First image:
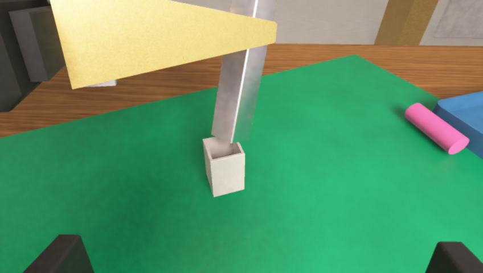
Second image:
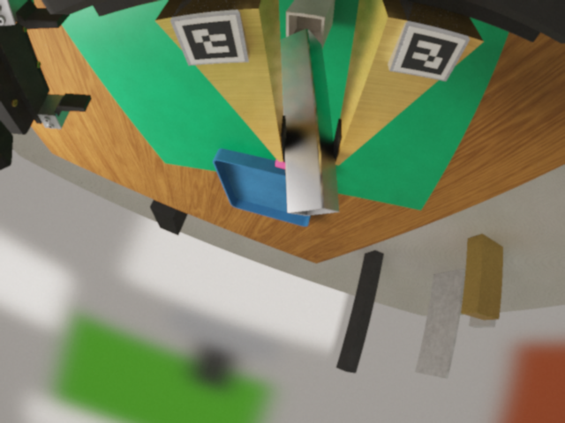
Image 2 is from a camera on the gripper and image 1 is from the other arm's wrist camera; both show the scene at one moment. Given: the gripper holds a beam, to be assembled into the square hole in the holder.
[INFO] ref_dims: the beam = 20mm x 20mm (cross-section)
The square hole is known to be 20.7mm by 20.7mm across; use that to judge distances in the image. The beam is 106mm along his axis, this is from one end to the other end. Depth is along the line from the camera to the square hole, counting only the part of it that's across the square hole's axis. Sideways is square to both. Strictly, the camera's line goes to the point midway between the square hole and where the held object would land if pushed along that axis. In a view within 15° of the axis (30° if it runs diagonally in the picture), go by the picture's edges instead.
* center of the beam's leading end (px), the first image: [230, 136]
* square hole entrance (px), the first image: [223, 146]
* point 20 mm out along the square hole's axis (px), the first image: [222, 124]
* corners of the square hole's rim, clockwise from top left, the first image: [205, 139], [232, 134], [241, 152], [212, 159]
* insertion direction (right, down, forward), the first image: [-0.01, 0.76, 0.65]
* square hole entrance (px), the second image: [304, 30]
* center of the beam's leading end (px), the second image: [301, 42]
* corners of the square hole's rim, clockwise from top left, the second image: [288, 14], [321, 19], [319, 46], [288, 41]
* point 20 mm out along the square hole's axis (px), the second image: [296, 45]
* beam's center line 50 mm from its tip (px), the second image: [307, 110]
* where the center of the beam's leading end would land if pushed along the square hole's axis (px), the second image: [304, 37]
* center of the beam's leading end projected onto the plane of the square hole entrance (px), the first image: [230, 144]

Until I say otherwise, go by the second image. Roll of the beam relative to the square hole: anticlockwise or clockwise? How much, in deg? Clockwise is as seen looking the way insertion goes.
anticlockwise, 30°

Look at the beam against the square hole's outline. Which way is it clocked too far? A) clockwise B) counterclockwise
B

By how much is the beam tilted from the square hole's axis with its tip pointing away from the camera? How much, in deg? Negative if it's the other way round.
-9

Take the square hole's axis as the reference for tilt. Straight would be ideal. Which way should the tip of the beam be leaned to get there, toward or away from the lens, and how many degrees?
Away from the lens, 9°

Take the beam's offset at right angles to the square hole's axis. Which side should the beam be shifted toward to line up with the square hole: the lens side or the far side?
the lens side

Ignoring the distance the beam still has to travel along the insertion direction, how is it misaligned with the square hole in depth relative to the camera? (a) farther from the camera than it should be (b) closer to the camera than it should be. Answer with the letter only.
a

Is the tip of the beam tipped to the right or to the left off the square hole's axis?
left

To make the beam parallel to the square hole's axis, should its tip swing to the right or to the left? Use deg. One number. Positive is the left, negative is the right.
-23

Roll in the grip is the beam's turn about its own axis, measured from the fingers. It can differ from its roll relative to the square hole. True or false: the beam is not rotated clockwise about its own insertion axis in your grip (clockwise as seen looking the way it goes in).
True

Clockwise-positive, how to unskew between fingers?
+30°

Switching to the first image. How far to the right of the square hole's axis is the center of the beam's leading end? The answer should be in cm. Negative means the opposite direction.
+0.51

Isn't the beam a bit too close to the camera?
No

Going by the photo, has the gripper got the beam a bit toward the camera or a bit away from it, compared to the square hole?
A bit away from the camera, 1.2 mm.
